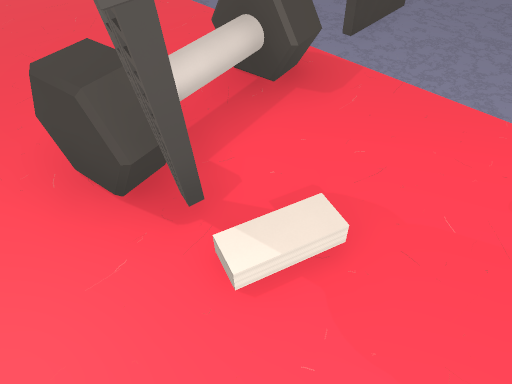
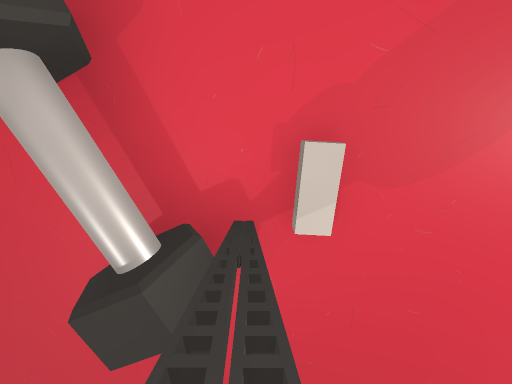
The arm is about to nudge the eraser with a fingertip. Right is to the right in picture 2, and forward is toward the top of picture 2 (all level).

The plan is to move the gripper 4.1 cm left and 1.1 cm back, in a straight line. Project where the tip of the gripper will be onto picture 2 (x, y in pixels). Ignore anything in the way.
[179, 242]

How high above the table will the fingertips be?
0.7 cm

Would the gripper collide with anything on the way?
Yes.

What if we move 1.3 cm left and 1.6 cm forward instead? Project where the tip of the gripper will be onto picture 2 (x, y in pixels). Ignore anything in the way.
[221, 201]

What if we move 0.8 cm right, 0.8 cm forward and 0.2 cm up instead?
[256, 216]

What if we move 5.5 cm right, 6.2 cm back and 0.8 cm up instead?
[327, 318]
